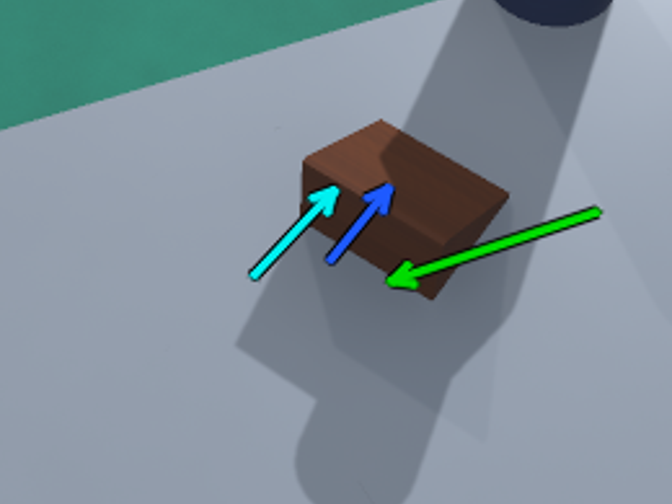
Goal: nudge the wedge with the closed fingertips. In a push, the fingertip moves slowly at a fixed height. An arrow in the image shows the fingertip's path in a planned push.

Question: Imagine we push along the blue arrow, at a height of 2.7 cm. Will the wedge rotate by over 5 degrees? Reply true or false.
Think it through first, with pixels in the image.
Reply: The push goes from (330, 260) to (388, 188).
In the image, it goes mostly up.
The center of mass is at (397, 203). Projected to the push's height, it's at (401, 172).
The push's line passes through the center of mass.
Pushing up, through the center of mass, slides it with almost no turn.
Answer: false
